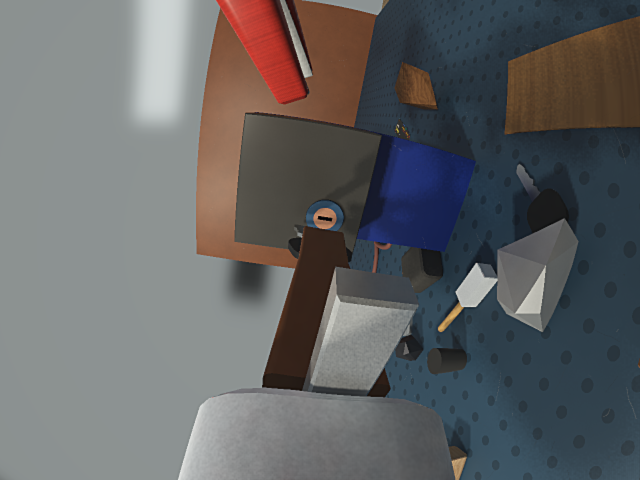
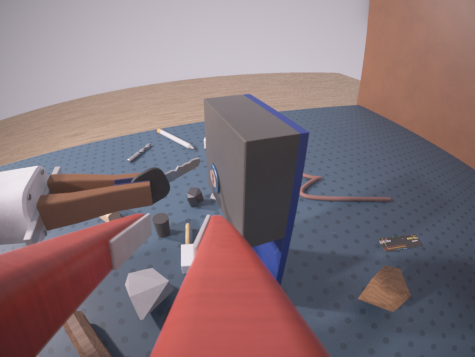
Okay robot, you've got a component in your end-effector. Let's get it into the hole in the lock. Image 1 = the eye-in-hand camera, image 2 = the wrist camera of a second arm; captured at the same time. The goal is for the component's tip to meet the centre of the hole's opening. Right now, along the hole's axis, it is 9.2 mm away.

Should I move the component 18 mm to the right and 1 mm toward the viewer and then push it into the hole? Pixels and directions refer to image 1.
Not yet. Swing the component's rear end 17° to the left and 8° away from the viewer, pivoting on its tip. Then make that move, and guide it straight in.
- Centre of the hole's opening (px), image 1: [324, 218]
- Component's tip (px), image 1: [296, 226]
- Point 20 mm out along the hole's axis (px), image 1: [327, 231]
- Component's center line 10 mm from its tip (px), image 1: [300, 230]
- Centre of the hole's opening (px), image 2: [213, 178]
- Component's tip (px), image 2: [199, 159]
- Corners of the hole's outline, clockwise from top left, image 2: [212, 172], [213, 174], [213, 184], [212, 182]
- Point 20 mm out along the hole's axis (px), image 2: [189, 183]
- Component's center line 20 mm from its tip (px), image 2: [177, 171]
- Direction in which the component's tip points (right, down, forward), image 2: [0.82, -0.49, 0.30]
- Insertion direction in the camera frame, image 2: [0.93, -0.19, 0.31]
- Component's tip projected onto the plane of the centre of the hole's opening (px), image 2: [210, 157]
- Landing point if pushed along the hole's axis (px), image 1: [297, 220]

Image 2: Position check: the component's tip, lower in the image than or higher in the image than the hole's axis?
Higher

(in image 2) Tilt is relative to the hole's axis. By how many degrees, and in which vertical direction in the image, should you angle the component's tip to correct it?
18° down
